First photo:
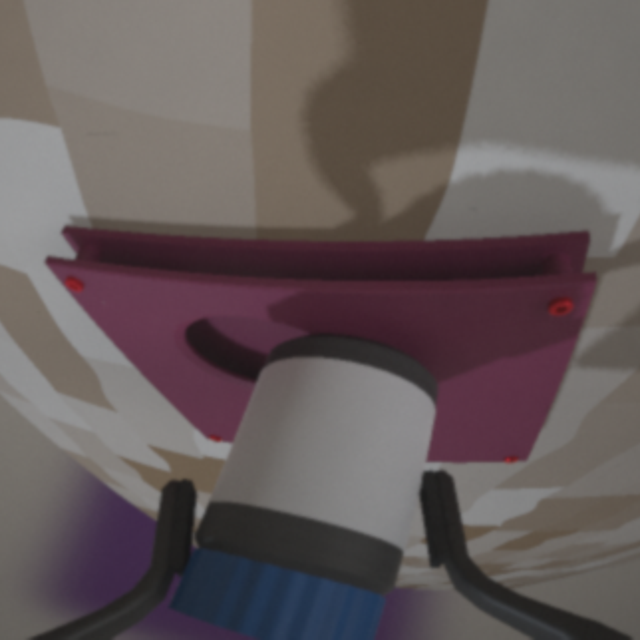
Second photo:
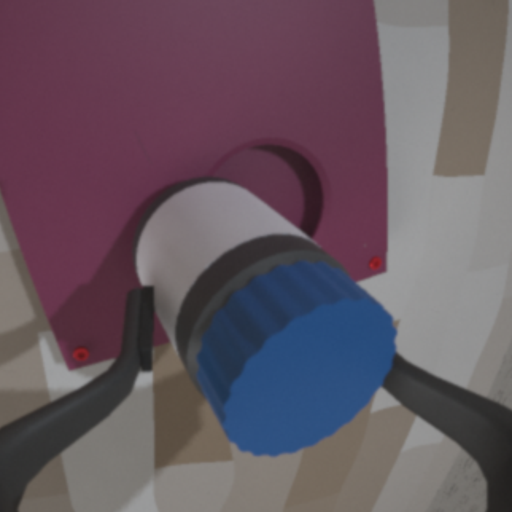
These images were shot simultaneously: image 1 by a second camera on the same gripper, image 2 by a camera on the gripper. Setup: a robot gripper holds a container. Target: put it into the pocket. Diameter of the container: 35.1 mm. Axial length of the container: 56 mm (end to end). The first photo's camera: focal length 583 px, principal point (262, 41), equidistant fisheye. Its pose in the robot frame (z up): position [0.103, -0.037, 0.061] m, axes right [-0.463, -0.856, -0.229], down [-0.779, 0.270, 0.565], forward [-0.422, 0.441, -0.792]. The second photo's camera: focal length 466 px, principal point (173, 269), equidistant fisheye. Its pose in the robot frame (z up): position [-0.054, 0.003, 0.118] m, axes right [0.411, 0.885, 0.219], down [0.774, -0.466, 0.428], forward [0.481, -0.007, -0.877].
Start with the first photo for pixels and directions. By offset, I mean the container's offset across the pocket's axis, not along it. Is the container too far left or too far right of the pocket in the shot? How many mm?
Right, 18.7 mm

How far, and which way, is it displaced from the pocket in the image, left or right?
18.7 mm right

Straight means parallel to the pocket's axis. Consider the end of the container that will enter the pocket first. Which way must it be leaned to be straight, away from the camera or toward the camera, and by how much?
Toward the camera, 3°

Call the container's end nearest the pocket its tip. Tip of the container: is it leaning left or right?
Right.

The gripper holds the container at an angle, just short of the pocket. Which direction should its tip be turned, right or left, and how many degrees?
Left, 5 degrees

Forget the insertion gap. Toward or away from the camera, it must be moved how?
Away from the camera
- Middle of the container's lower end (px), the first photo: (353, 372)
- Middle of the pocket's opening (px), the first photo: (264, 361)
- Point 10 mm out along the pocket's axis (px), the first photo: (252, 402)
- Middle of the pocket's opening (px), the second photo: (266, 213)
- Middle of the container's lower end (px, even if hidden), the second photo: (197, 240)
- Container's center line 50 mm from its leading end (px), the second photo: (298, 363)
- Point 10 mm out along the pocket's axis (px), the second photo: (282, 226)
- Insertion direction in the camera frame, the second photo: [-0.22, -0.43, 0.88]
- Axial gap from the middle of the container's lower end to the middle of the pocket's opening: 1.7 mm
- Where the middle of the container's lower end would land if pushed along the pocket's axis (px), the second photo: (196, 237)
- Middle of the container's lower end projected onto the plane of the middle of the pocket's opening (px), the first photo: (354, 365)
